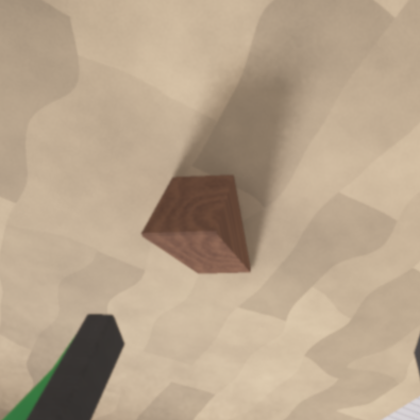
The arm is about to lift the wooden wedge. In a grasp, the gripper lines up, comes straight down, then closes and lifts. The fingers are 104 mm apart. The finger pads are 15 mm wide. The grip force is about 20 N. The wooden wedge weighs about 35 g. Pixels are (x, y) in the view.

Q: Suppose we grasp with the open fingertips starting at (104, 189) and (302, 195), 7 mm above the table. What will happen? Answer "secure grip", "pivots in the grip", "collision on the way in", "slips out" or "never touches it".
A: secure grip
